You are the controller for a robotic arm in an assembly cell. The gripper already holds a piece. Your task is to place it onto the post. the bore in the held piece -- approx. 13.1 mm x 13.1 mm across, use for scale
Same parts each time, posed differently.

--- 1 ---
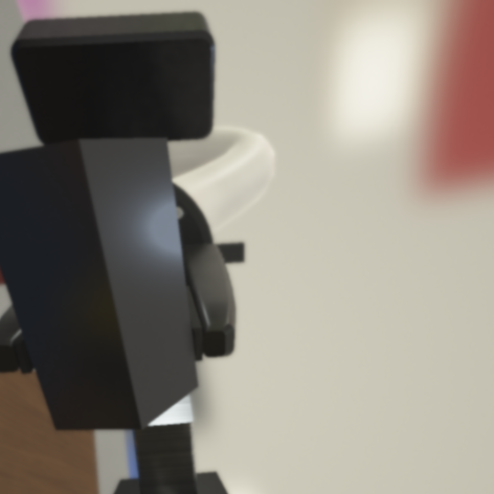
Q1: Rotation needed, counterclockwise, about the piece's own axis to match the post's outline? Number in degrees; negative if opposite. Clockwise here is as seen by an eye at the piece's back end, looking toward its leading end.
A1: 12
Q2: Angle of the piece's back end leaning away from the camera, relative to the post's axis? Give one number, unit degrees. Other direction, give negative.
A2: -2
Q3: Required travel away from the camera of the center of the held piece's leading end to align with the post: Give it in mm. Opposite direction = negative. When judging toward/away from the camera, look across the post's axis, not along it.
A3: 5.9

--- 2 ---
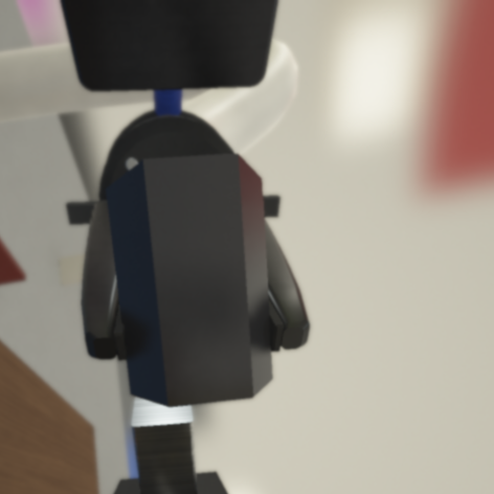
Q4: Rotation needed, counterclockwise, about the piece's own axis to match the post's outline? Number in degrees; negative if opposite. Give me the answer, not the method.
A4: -2
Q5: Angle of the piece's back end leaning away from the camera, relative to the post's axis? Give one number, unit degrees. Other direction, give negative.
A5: 15
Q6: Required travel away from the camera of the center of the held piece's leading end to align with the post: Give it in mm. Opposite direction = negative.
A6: 2.4

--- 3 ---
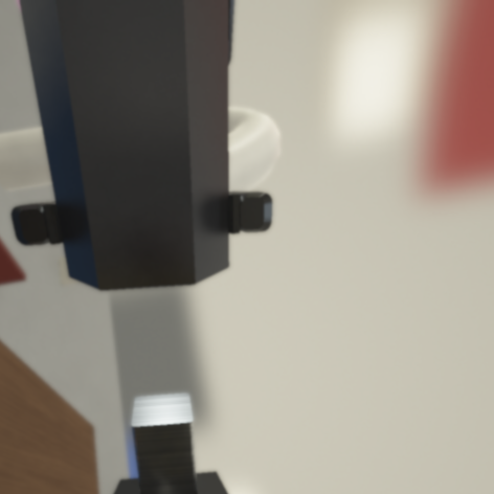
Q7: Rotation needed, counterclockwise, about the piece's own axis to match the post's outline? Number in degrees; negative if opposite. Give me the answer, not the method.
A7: 0
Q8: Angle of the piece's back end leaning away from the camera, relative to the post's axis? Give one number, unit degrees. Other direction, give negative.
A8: 0
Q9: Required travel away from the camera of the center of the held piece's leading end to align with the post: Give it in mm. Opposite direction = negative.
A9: 0.0

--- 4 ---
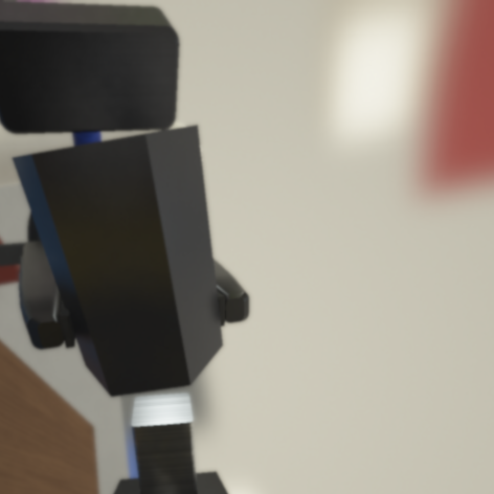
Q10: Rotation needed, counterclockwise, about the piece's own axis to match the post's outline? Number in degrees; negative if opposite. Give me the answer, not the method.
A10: 3
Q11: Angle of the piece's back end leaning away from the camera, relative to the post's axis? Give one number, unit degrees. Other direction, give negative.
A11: -7
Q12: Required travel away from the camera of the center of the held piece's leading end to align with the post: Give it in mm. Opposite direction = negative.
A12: -3.0

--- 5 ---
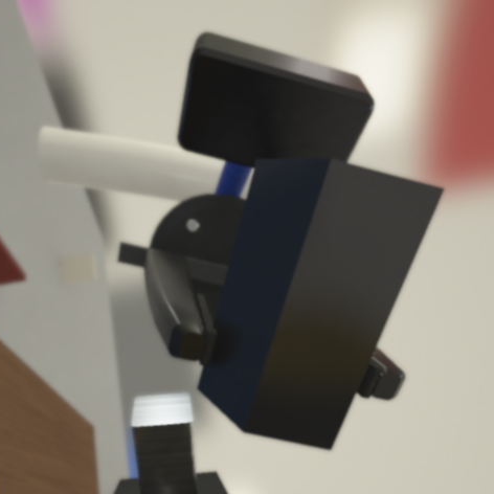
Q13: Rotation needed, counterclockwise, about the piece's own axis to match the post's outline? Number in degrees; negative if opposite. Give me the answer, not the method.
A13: 5
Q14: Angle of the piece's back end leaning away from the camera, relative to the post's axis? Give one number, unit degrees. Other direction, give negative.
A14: 4
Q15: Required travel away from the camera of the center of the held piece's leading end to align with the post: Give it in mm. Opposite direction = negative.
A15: 6.8

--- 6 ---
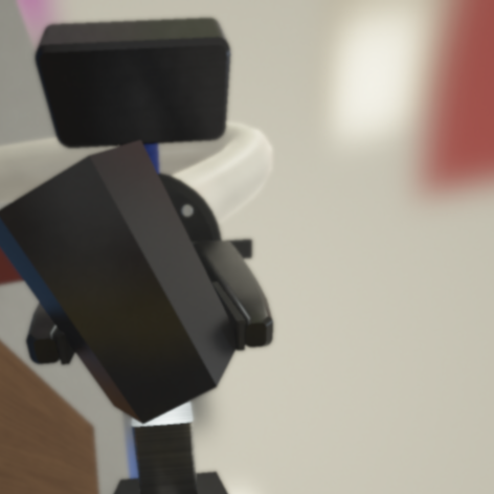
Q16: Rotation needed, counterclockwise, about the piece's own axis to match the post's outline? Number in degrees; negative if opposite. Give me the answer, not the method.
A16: -1
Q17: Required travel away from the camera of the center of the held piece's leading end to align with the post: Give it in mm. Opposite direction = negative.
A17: 0.8

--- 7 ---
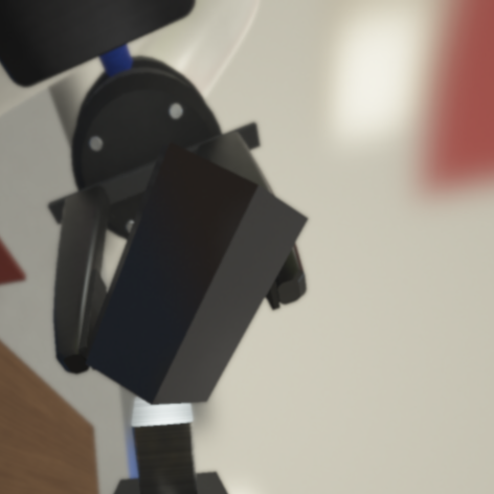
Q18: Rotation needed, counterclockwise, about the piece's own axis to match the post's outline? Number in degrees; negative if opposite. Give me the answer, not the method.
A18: 25
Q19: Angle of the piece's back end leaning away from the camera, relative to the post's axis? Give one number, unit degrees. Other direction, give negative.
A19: -4
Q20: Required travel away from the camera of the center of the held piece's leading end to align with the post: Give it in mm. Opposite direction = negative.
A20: -3.3

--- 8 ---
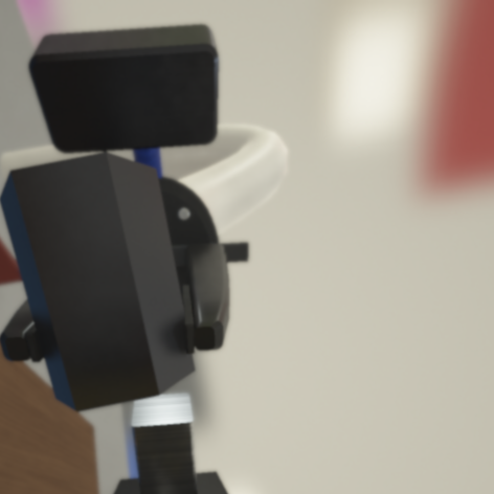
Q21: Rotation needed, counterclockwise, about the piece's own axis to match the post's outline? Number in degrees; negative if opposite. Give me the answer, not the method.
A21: -1
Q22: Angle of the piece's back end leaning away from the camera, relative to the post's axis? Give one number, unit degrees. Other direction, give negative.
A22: 13
